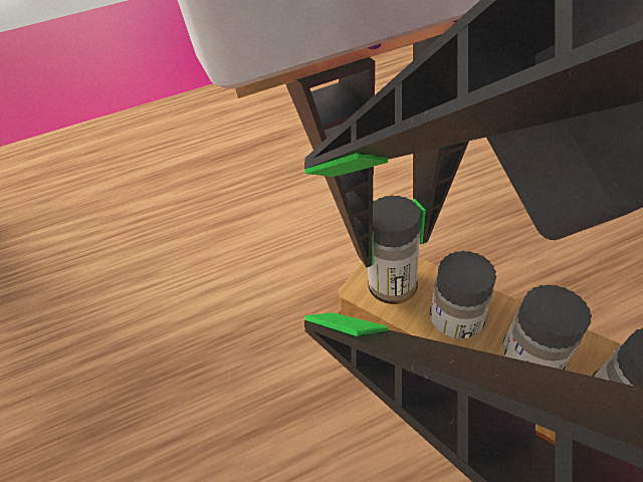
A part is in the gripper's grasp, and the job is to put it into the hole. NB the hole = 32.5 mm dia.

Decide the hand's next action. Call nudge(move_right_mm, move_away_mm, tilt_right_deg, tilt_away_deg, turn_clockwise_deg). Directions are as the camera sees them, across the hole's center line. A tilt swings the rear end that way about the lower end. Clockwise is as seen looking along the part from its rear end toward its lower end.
nudge(0.3, -0.3, 0, 0, 0)
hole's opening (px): (392, 283)
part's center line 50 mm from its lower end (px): (392, 230)
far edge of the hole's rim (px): (393, 264)
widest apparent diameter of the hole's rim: 50 px
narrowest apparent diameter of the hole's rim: 39 px
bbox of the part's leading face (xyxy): [371, 267, 413, 300]
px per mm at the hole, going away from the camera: 1.2
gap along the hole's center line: 0.2 mm
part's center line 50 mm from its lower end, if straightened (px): (392, 230)
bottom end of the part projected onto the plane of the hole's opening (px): (392, 283)
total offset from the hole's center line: 0.4 mm
